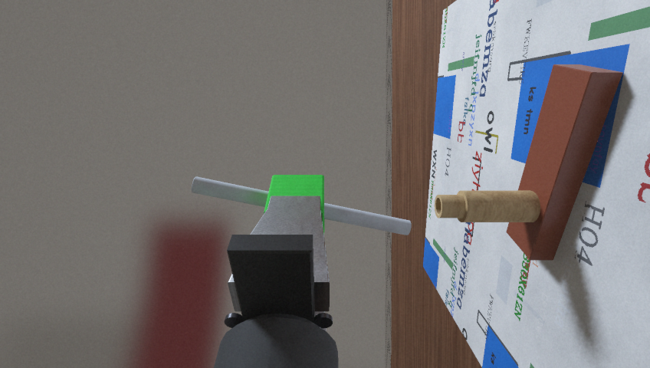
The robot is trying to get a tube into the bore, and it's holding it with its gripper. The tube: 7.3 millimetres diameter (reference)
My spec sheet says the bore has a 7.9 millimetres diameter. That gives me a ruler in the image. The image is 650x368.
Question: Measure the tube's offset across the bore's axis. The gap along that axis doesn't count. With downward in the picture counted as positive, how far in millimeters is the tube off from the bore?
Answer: +10.5 mm

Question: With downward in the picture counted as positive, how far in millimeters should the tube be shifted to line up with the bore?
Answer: -10.5 mm

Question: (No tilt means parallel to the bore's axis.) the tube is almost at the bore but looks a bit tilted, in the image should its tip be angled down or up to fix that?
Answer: its tip should be angled up.

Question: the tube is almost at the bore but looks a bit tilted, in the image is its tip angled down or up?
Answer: its tip is angled down.

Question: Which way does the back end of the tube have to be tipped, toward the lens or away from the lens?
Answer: Away from the lens

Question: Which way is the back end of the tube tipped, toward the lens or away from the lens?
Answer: Toward the lens
